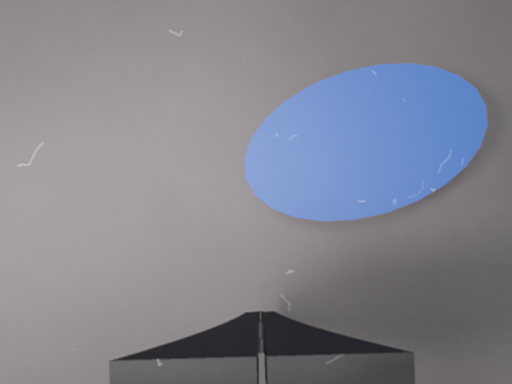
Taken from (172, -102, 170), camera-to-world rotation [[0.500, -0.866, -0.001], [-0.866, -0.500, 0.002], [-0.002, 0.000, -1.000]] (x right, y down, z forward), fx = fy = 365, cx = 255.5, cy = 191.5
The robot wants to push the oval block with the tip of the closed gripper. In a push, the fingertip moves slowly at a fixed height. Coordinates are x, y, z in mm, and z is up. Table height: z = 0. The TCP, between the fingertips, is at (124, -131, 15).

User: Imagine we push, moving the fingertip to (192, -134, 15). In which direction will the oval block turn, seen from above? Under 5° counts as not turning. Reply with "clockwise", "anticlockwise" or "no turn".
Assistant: no turn

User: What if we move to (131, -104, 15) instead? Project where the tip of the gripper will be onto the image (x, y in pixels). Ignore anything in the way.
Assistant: (213, 279)

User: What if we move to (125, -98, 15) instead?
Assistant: (193, 283)

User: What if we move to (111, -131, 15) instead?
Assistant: (245, 351)

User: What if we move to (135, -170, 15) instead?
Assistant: (352, 349)
